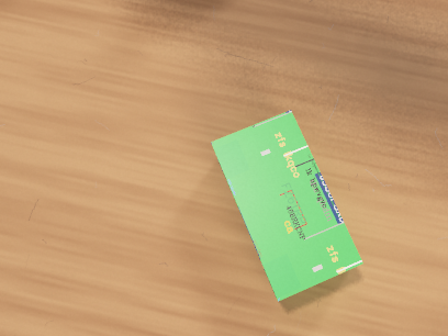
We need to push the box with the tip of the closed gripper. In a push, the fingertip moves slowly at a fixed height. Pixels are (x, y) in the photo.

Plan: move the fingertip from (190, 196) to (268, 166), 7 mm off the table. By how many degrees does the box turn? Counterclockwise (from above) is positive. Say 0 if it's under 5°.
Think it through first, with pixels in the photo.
In the photo, it goes mostly right.
The center of mass is at (283, 206).
The push's line passes above the center of mass.
Pushing right, above the center of mass, turns it clockwise.
Answer: -37
